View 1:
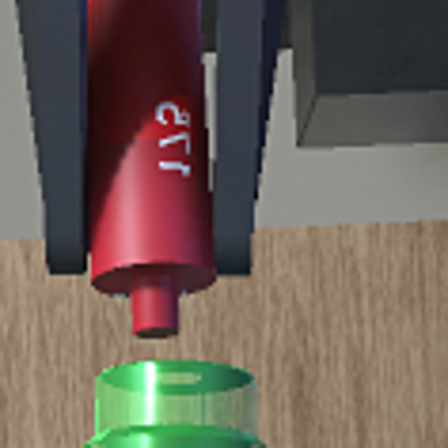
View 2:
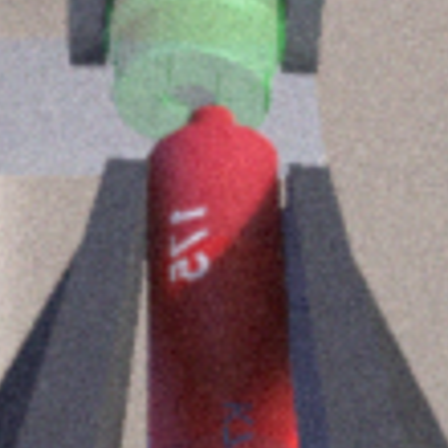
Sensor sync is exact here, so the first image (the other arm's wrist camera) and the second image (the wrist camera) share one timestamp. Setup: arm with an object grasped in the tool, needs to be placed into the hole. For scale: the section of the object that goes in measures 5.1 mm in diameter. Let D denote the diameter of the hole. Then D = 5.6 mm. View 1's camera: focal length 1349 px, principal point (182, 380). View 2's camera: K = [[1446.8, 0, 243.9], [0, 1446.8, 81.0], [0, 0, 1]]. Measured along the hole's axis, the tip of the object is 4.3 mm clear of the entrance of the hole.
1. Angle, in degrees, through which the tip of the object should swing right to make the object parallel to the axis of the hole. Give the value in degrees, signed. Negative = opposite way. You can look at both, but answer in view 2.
3

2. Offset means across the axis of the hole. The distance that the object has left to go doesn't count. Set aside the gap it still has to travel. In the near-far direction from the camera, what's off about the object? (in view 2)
It's too near the camera.

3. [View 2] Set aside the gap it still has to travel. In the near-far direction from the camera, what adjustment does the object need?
Move it farther from the camera.

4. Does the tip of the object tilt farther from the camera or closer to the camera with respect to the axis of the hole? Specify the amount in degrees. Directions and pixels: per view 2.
1° farther
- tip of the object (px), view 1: (156, 333)
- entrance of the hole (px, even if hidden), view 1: (176, 378)
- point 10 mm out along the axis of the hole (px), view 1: (177, 289)
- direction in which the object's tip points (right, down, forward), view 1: [0.05, 0.97, -0.22]
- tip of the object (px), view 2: (210, 119)
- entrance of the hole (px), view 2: (191, 101)
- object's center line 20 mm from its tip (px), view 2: (217, 282)
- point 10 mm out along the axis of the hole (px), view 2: (187, 176)
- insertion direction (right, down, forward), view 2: [0.01, -0.76, 0.65]
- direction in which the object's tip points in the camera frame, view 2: [-0.05, -0.75, 0.65]
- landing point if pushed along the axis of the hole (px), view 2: (211, 88)
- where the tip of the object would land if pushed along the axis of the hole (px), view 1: (156, 372)
